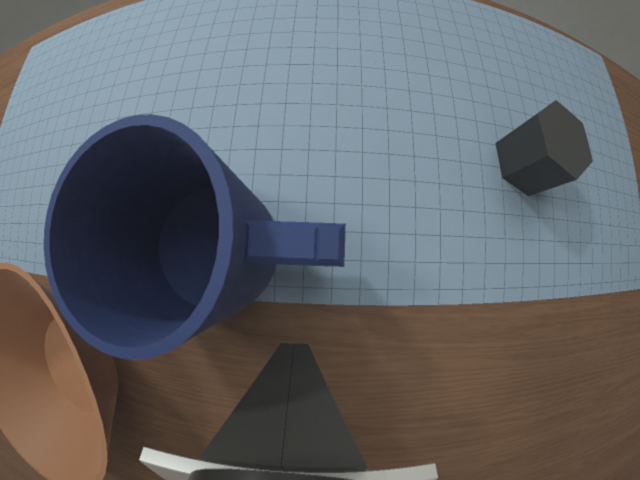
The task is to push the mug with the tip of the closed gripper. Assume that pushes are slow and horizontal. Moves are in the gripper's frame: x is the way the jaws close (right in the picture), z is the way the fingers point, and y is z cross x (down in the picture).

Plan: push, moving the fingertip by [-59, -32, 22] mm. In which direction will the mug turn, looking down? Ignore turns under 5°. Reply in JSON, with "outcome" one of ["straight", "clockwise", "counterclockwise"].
{"outcome": "clockwise"}

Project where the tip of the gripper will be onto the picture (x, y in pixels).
[171, 259]
